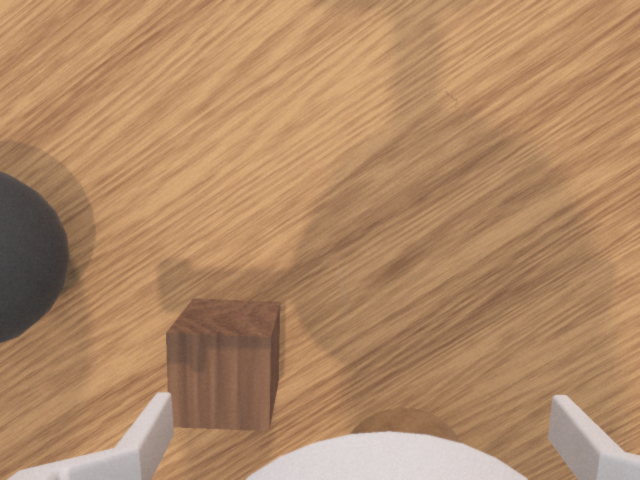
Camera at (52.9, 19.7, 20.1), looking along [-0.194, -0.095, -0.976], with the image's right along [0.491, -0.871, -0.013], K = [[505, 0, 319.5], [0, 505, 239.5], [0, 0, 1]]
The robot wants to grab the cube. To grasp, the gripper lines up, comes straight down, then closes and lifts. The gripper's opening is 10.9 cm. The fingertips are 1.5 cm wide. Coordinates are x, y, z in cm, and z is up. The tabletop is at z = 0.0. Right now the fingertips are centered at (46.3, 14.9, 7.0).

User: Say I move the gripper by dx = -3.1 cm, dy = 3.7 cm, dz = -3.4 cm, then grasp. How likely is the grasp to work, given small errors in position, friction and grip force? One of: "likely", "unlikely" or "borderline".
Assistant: borderline

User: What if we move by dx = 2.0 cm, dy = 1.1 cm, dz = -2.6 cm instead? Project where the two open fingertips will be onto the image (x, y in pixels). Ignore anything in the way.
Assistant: (191, 310) and (523, 311)
